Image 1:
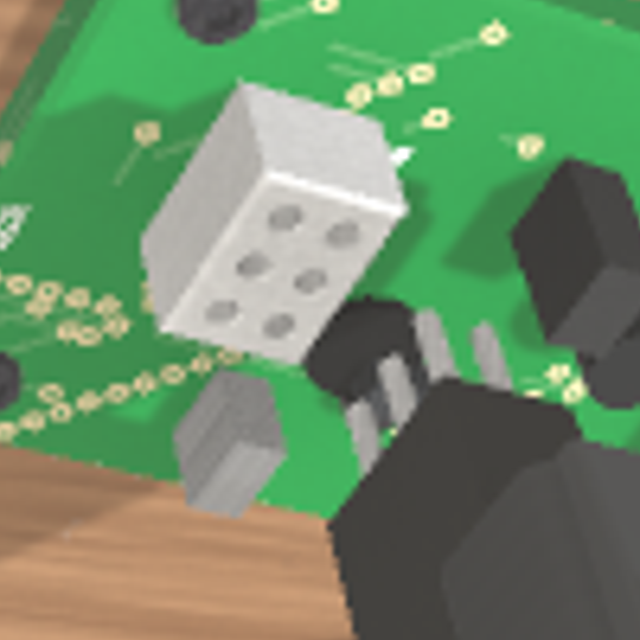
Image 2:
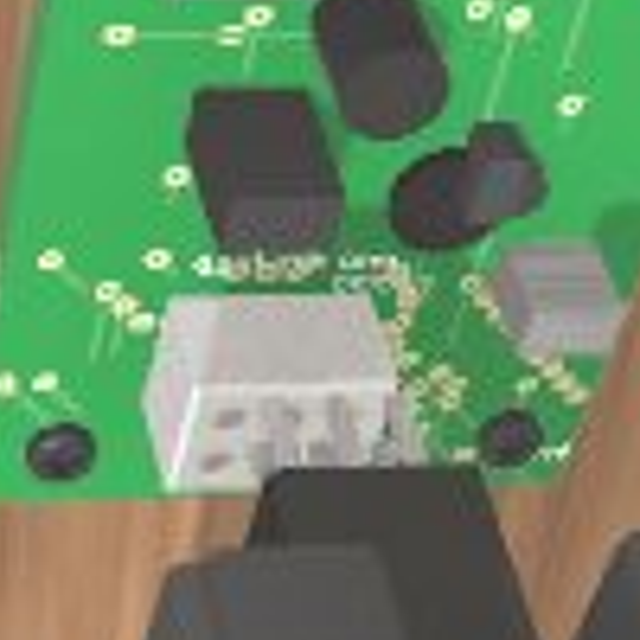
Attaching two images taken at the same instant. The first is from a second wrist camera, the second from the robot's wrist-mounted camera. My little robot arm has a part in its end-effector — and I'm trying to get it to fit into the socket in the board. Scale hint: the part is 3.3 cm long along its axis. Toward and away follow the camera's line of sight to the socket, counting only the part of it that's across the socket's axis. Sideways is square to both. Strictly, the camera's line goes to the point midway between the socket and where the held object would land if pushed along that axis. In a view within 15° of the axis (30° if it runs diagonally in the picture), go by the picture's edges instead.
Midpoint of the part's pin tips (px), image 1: x=419, y=372
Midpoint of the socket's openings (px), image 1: x=283, y=276
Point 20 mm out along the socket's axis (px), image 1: x=357, y=569
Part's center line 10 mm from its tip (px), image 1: x=463, y=516
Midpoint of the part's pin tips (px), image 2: x=326, y=425
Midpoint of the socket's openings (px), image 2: x=283, y=441
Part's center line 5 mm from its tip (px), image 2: x=348, y=495
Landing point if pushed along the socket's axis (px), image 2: x=304, y=354
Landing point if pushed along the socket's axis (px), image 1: x=398, y=301
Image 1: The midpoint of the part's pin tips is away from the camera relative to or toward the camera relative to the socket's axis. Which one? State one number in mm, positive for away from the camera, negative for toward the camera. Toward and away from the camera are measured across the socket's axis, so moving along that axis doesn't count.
+4.3
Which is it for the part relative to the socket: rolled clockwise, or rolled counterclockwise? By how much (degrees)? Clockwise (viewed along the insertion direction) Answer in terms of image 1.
0°
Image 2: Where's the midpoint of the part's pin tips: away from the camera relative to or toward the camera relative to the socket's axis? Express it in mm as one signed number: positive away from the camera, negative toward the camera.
-6.5
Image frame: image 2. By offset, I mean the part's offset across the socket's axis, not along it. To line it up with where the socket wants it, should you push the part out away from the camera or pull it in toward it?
Push out
